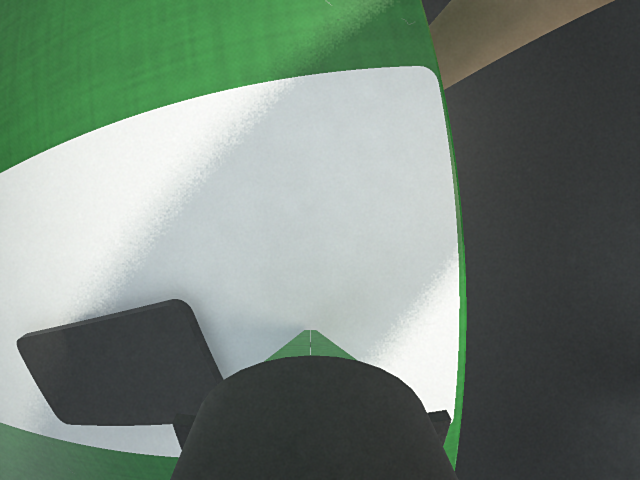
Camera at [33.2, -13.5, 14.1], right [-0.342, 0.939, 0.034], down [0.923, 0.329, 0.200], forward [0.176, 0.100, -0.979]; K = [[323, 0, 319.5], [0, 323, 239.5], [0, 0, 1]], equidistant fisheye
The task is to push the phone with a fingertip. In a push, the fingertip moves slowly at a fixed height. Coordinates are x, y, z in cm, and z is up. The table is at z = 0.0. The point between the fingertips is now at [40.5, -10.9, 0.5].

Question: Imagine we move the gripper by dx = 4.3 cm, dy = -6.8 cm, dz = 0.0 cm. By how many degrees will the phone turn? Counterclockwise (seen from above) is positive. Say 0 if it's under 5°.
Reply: 0
